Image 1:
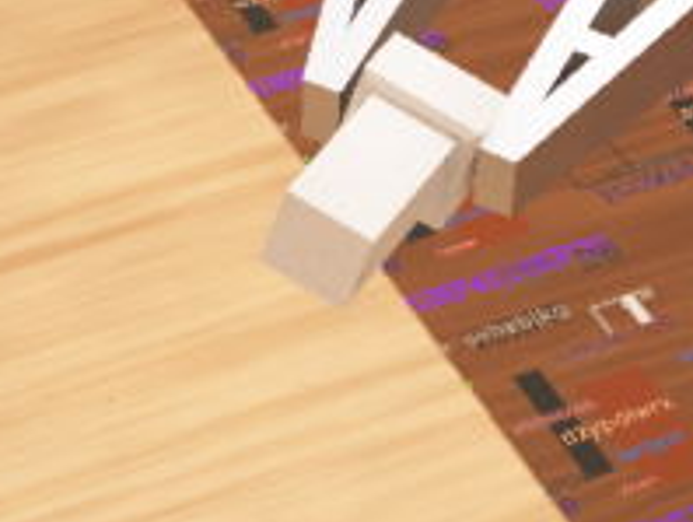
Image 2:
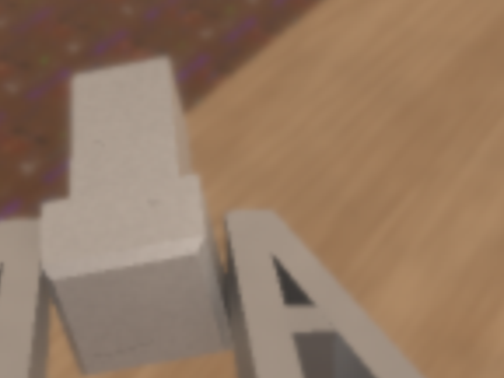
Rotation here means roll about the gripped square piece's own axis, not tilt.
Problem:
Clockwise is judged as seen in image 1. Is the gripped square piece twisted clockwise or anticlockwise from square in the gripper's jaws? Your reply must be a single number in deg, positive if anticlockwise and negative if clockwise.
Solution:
-11
